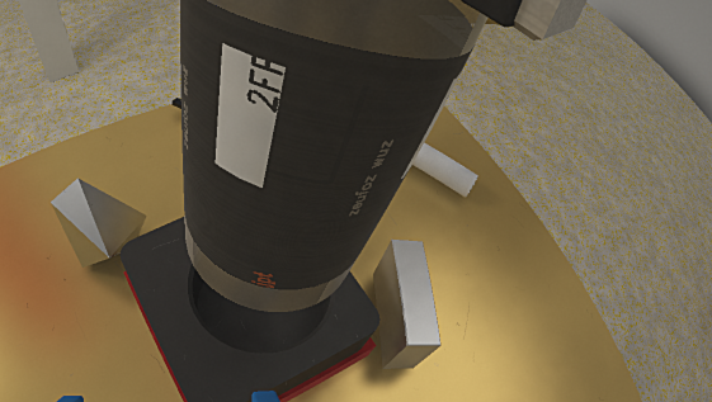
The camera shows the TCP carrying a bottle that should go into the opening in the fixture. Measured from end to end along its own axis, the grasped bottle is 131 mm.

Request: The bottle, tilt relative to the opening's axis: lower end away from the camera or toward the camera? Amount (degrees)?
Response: Toward, 1°

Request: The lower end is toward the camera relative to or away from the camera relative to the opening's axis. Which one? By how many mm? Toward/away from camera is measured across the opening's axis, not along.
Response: Toward, 5.0 mm

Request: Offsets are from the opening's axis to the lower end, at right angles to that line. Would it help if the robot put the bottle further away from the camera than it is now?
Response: Yes

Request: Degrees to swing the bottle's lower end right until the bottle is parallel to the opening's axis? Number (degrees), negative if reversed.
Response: 5

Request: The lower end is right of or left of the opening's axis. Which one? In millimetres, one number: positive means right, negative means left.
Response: 1.7

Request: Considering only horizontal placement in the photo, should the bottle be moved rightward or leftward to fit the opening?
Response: It should be moved leftward.

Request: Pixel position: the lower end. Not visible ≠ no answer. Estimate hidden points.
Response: (270, 237)

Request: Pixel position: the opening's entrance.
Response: (262, 281)

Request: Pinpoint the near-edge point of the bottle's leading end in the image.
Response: (264, 308)

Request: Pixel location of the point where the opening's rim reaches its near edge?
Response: (255, 348)

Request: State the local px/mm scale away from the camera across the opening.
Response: 1.9

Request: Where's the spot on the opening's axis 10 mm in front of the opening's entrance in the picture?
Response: (263, 271)

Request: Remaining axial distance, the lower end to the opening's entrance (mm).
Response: 44.2 mm

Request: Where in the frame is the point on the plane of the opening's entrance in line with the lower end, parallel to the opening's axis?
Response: (264, 291)

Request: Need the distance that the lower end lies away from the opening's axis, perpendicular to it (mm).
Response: 5.3 mm
